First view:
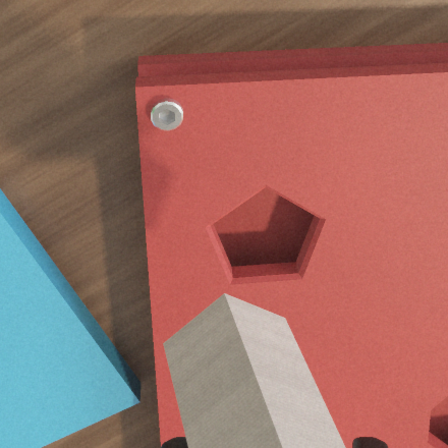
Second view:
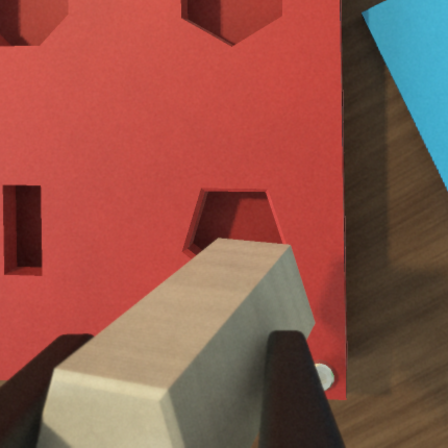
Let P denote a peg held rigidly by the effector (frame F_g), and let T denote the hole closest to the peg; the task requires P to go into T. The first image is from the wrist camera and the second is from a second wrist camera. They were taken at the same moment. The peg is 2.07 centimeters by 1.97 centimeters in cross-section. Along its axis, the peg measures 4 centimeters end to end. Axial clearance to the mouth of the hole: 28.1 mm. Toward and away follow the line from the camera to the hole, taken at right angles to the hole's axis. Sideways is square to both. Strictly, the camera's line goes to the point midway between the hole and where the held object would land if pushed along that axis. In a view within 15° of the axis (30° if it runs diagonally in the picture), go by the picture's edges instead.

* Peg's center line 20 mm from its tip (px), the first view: [257, 437]
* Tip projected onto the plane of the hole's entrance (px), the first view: [216, 244]
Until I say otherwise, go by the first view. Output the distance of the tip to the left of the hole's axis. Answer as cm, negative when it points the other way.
1.0
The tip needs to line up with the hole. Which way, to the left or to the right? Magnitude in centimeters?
Right, 1.0 cm
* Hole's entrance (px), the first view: [266, 239]
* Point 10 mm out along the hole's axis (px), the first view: [271, 270]
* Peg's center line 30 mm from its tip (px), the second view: [162, 406]
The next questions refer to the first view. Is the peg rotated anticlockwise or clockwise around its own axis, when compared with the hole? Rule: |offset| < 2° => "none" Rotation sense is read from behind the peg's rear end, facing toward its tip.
none
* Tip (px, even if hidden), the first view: [224, 343]
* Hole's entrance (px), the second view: [234, 235]
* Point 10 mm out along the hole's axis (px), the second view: [223, 252]
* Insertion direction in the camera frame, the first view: [-0.12, -0.37, 0.92]
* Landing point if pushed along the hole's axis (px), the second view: [279, 234]
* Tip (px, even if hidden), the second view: [256, 292]
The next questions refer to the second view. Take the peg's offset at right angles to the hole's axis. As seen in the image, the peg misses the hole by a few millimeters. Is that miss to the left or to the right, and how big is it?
To the right, 9 mm
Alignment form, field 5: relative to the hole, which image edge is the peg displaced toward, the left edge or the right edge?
Right edge
